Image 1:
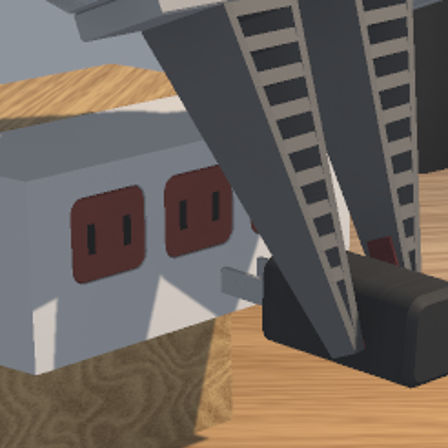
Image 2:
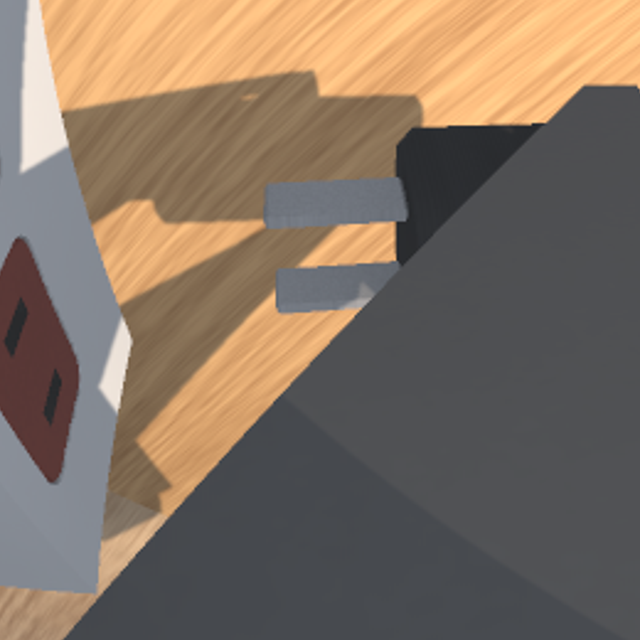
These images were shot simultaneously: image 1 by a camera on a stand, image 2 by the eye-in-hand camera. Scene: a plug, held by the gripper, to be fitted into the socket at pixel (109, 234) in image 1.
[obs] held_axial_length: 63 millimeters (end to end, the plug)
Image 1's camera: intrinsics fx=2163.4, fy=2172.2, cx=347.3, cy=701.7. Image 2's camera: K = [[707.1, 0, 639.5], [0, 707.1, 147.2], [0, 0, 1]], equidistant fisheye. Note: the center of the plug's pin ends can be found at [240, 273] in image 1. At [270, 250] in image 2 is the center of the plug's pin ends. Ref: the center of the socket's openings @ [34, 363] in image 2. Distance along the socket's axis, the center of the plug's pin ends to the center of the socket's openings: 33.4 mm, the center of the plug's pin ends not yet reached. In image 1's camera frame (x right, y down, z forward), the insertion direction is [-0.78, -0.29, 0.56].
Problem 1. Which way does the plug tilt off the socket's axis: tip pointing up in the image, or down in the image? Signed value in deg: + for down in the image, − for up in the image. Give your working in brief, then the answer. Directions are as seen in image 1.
Tip at [240, 273]
50 mm back along its center line: [396, 323]
If it were straight, that would be at [400, 311]
The difference has a component of 13.0 px down in the image
At about 4.35 px/mm, that's 13.0 / 4.35 = 3.0 mm
Its rear end leans asin(3.0 / 50) = 3° that way, so its tip points up in the image
Answer: -3
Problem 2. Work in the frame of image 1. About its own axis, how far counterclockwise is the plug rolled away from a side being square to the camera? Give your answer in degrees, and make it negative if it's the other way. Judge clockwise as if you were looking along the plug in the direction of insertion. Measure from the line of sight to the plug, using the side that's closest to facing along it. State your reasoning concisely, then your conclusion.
Across its tip, its midline runs from [239, 286] to [240, 261]
Square to the camera, that would run from [236, 286] to [243, 261]
So it's rolled about 23° counterclockwise
Answer: 23
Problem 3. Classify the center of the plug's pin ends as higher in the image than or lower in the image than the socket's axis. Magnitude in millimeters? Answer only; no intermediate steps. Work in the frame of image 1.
lower, 2.1 mm
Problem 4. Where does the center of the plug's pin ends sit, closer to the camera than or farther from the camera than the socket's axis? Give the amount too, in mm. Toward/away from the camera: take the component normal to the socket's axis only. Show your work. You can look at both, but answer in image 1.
Image 1: tip at [240, 273], socket at [109, 234]
Image 2: tip at [270, 250], socket at [34, 363]
Let g be the gap along the axis, d the offset away from image 1's camera, and s the offset downward in image 1
s ≈ 2.1 mm
In image 1 it looks 33.2 mm out along the axis: 0.73 g + 0.68 d = 33.2
In image 2 it looks 27.7 mm out along the axis: 0.89 g - 0.22 d + 0.4 s = 27.7
Solving: g = 33.4 mm, d = 13.0 mm
Answer: farther, 13.0 mm
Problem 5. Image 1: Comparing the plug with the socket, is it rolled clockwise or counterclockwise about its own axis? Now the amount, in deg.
0°
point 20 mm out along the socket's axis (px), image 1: [168, 248]
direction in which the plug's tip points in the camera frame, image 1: [-0.76, -0.34, 0.55]
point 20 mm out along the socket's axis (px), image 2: [177, 363]
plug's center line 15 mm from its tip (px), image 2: [396, 242]
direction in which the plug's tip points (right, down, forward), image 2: [-0.90, 0.04, -0.44]
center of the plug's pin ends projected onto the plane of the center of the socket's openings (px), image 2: [16, 257]
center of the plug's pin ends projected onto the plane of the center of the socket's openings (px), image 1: [141, 250]
